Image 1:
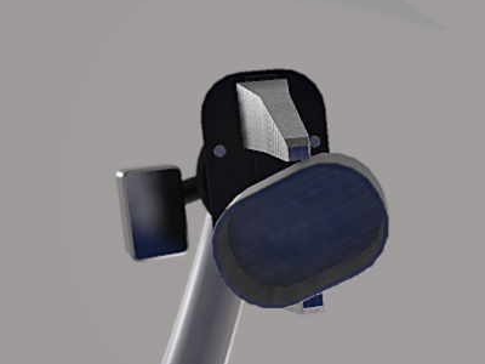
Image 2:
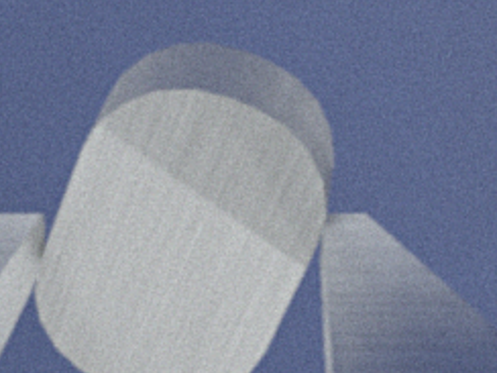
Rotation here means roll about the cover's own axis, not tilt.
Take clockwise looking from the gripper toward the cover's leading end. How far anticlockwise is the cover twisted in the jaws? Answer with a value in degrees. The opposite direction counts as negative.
-22.1
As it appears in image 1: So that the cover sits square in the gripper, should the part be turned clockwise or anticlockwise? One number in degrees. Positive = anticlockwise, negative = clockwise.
-22.1
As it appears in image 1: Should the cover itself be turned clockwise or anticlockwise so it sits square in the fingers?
Clockwise
